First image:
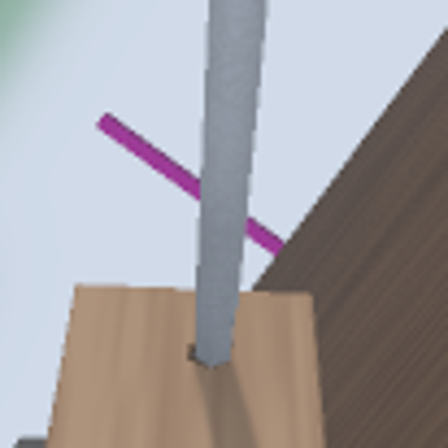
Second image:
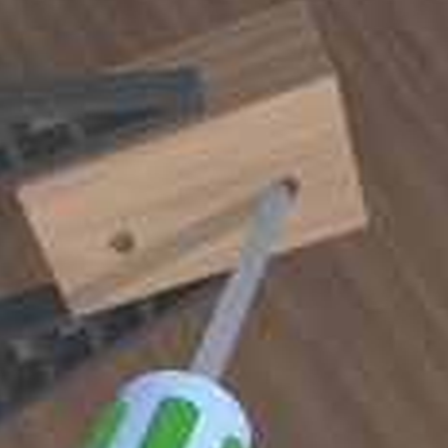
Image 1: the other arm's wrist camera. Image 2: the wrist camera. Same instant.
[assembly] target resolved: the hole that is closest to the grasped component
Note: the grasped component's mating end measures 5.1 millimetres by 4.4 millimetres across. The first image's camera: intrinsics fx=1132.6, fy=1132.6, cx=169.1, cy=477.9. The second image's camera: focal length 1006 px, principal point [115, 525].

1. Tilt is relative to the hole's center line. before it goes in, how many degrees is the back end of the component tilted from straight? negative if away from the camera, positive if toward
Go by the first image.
+18°
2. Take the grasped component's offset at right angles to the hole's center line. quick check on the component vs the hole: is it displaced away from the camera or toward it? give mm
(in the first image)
toward the camera, 1.3 mm
